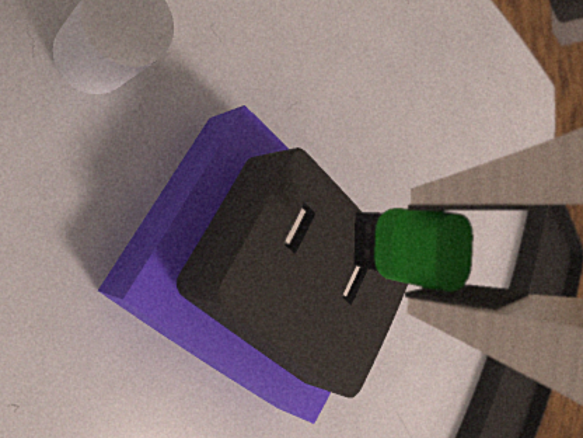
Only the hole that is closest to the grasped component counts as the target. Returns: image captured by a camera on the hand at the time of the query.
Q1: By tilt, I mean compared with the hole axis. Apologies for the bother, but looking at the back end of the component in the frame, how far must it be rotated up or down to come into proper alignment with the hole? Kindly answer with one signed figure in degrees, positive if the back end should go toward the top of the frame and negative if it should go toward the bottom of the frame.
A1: +4°

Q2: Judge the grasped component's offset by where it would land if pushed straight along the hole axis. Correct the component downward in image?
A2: No

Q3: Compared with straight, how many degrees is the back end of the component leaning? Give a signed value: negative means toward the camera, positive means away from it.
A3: -15°

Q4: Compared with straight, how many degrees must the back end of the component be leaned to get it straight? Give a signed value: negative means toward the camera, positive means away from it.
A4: +15°

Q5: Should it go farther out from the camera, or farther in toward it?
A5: Farther in toward the camera, 4 mm.

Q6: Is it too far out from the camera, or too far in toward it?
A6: Too far out from the camera, 4 mm.

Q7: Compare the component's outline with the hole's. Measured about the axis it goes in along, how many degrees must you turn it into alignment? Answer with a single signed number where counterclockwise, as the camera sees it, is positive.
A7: -36 degrees

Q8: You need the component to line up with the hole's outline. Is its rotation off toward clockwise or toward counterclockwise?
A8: It's off toward counterclockwise.

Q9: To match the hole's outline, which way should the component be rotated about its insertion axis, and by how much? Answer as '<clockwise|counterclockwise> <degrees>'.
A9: clockwise 36
